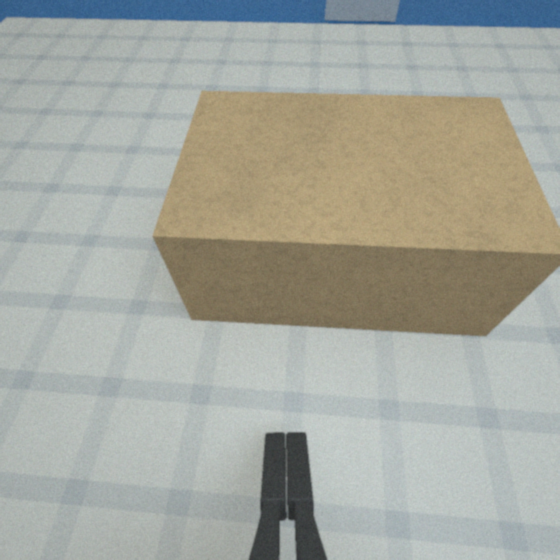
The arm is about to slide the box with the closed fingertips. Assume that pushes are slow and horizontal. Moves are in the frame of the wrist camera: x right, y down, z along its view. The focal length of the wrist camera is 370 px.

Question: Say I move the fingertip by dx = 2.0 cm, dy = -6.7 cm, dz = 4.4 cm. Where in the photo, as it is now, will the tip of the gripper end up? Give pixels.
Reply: (322, 278)

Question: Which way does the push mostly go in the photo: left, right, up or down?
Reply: up

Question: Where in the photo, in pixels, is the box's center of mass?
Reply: (341, 211)

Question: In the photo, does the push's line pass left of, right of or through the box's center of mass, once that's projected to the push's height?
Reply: Through it

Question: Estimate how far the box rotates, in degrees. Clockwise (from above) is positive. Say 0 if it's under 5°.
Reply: 0
